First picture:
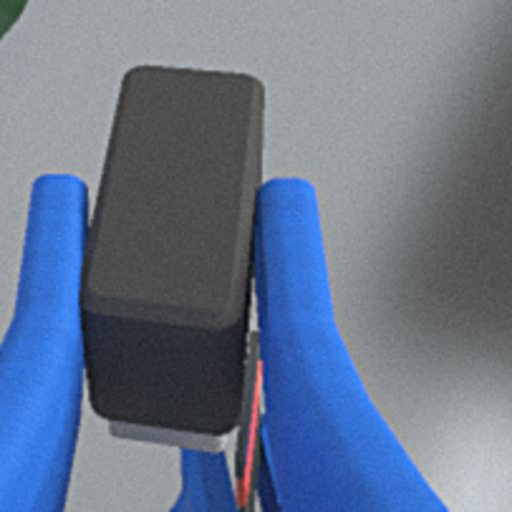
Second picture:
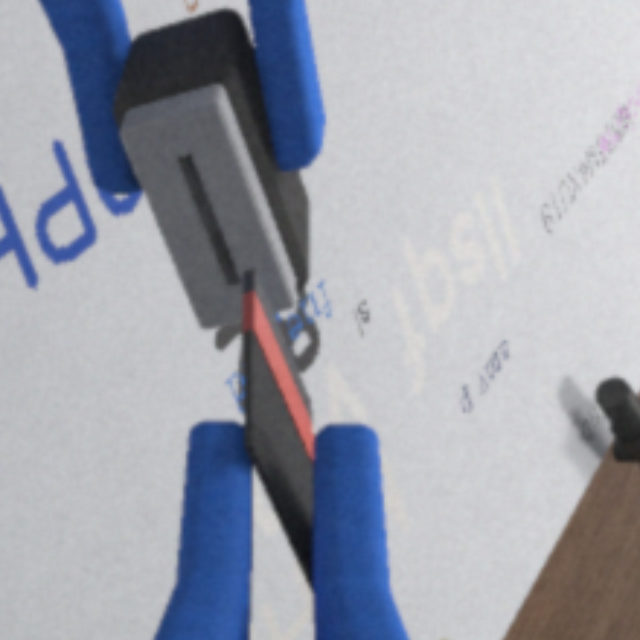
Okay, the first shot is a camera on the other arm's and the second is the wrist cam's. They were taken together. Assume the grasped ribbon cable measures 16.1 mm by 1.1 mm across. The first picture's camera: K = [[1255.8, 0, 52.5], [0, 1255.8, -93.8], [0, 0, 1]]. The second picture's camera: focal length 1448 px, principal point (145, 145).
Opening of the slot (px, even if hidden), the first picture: (181, 327)
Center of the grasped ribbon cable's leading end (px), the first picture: (247, 392)
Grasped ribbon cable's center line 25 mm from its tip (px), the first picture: (252, 502)
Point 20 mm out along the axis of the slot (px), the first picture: (185, 429)
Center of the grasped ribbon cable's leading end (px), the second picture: (278, 337)
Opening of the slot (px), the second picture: (209, 223)
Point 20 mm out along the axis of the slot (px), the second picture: (196, 329)
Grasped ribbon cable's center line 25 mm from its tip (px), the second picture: (282, 513)
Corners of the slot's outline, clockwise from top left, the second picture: (176, 159), (190, 155), (241, 284), (228, 288)
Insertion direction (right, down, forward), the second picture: [0.10, -0.45, 0.88]
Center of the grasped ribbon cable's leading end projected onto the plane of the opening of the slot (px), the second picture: (281, 241)
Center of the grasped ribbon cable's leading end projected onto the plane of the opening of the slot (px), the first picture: (249, 299)
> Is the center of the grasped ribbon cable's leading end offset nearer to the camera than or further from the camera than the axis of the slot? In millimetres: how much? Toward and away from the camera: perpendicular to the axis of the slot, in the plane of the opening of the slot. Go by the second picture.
Further, 1 mm
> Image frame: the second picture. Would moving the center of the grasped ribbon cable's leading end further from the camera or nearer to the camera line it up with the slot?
Nearer
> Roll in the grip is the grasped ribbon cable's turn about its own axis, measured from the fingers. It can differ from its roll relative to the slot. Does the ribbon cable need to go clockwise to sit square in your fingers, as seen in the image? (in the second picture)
Yes
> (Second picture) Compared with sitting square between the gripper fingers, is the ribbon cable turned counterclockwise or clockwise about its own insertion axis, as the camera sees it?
Counterclockwise
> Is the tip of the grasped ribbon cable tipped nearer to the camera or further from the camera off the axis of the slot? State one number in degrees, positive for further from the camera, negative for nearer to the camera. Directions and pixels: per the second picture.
1
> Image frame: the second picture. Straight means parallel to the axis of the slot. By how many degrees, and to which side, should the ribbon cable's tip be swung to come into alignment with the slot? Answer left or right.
2 degrees, right
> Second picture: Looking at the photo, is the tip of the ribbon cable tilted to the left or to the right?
To the left.
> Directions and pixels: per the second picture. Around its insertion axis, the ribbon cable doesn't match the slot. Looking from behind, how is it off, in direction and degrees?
Counter-clockwise by 2°
